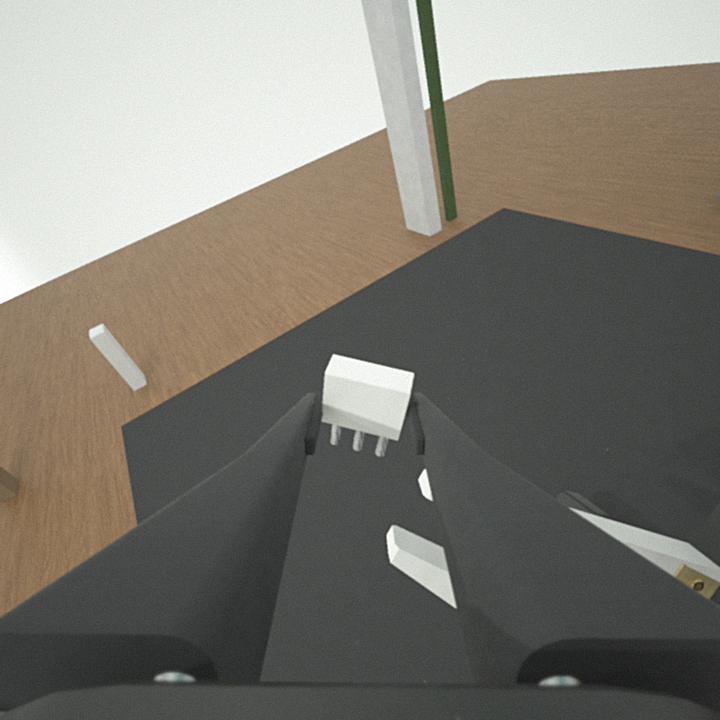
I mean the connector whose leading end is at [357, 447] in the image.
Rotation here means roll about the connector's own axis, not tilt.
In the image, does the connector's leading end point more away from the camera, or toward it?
Away
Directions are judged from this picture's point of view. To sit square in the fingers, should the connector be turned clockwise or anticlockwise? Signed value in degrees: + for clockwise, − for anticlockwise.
-12.3
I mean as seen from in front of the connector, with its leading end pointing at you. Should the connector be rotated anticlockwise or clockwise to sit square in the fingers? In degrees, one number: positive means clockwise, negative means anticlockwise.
12.3
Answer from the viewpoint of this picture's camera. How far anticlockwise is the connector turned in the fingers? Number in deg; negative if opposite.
-12.3
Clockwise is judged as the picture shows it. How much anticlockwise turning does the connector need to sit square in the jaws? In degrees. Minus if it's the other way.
12.3
